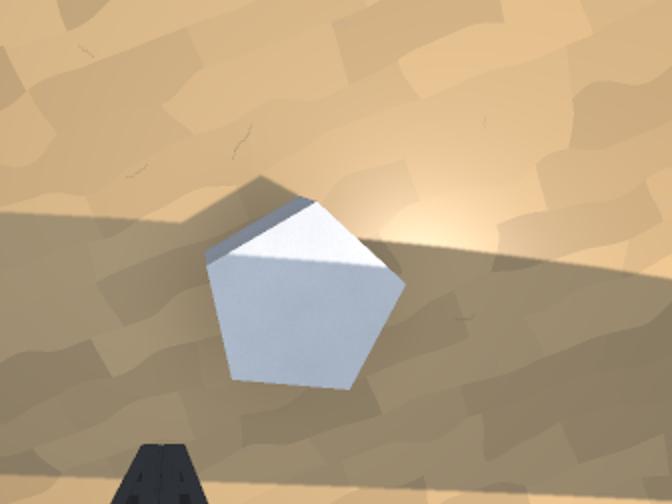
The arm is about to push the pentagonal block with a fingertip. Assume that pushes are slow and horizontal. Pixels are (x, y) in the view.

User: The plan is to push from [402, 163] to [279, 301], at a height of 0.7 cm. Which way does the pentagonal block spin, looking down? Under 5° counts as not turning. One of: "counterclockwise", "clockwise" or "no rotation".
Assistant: no rotation
